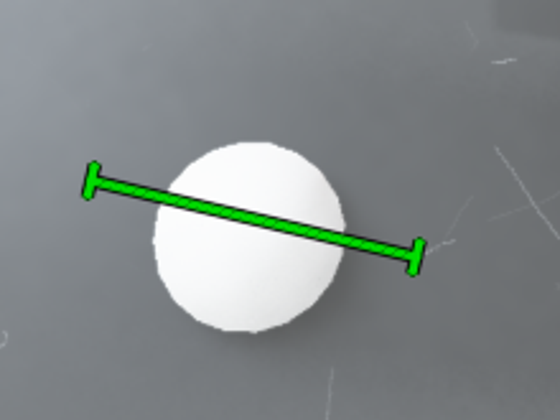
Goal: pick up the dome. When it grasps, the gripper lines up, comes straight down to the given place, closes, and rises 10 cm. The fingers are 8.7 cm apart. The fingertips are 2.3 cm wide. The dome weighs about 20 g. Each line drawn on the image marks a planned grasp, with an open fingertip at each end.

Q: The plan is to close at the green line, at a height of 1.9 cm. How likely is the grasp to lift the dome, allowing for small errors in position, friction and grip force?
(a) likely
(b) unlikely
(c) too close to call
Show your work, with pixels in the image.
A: Open fingertips: (91, 180) and (416, 257)
Way in: clear.
The fingers overlap it by 0.7 cm from their tips.
They meet a corner or a slope.
That's too steep for friction to hold.
Answer: b
